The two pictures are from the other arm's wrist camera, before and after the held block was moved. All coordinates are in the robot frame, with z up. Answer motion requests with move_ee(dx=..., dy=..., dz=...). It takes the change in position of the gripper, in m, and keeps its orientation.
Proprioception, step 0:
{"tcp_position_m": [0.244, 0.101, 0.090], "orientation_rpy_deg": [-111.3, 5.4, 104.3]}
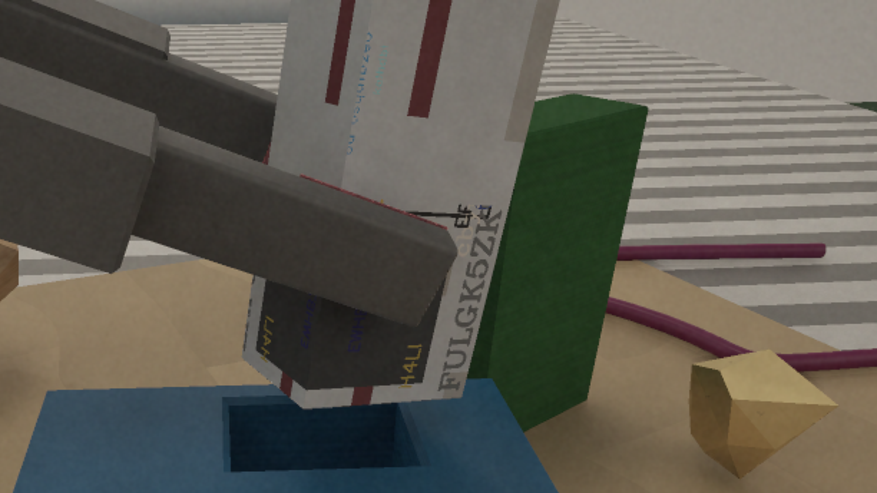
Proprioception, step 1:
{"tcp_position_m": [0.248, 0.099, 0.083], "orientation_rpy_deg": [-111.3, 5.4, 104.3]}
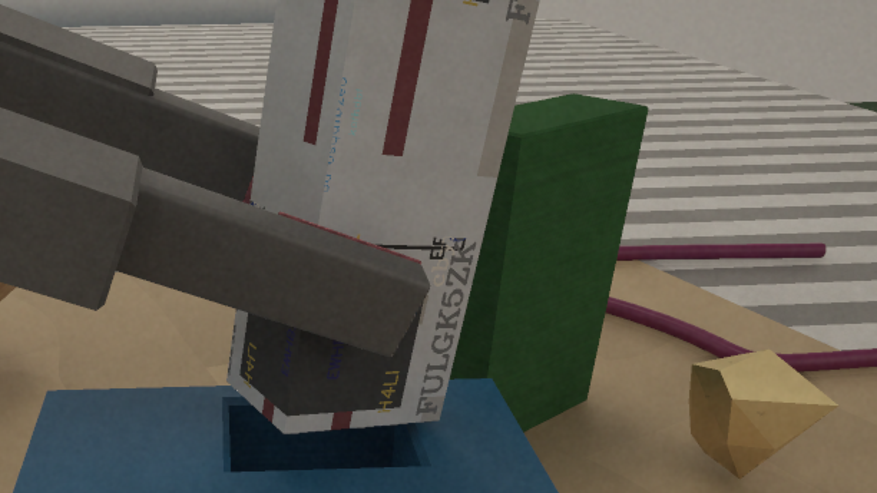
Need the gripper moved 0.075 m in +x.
move_ee(dx=0.075, dy=0.000, dz=0.000)

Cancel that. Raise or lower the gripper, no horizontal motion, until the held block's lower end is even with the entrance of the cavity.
move_ee(dx=0.000, dy=0.000, dz=-0.005)

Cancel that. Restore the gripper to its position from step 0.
move_ee(dx=-0.004, dy=0.002, dz=0.007)
